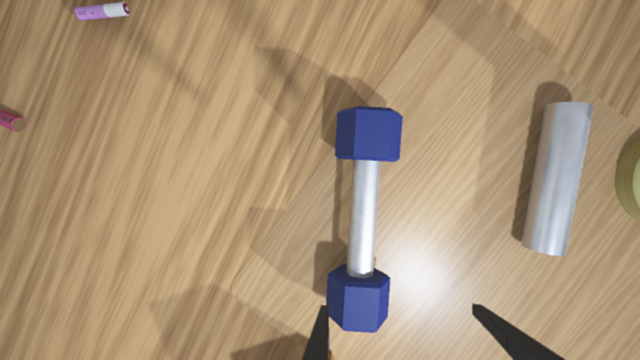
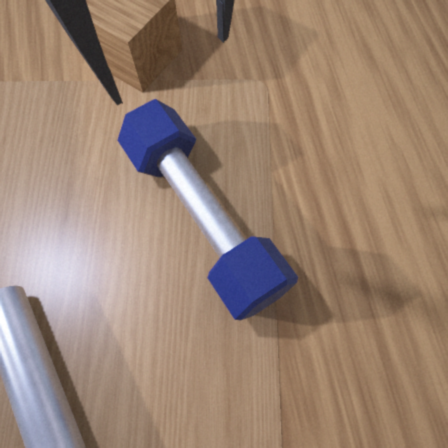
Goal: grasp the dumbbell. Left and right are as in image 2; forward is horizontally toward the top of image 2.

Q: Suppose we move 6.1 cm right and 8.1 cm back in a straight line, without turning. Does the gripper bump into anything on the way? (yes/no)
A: no
